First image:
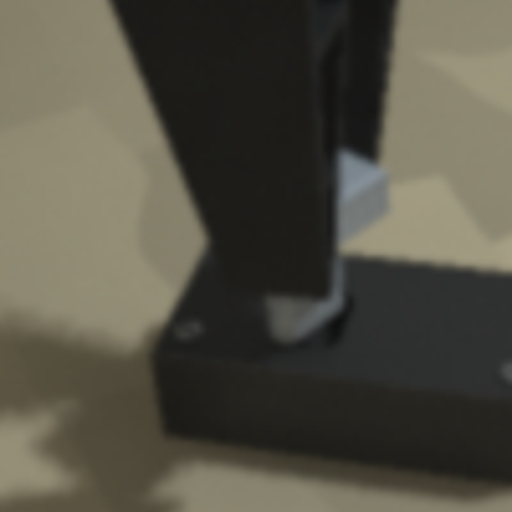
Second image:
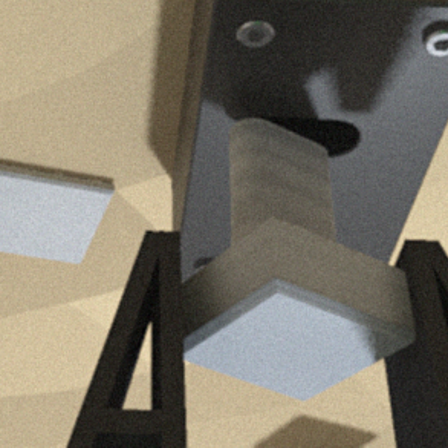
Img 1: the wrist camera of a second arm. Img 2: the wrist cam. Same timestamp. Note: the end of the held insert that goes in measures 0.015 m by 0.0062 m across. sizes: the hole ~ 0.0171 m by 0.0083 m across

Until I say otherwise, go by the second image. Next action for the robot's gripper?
Roll the held insert 30° counterclockwise, as seen from its back end. Shift the held insert 3 mm right and 3 mm to the far side. Then slide it straight in.

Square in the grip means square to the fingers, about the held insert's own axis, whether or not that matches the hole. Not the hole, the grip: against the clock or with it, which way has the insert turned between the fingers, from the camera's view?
with

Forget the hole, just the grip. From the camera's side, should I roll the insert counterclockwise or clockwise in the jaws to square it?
counterclockwise

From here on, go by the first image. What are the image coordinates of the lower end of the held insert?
[306, 315]

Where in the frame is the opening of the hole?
[323, 318]

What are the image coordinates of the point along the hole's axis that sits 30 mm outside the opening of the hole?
[313, 173]

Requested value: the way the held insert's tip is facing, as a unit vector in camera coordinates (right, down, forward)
[0.06, 0.72, 0.70]

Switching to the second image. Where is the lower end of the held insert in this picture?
[278, 144]

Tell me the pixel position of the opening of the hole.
[297, 137]

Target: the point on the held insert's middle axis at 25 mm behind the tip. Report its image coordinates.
[289, 315]

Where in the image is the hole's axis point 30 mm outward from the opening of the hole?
[319, 342]

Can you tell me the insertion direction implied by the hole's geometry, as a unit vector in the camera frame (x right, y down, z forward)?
[0.02, -0.72, 0.70]

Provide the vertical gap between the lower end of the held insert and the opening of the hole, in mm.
3 mm

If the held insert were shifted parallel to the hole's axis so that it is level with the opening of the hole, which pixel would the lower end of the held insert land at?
[277, 127]

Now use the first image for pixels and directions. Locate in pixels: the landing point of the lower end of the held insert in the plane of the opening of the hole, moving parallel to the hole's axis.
[307, 328]
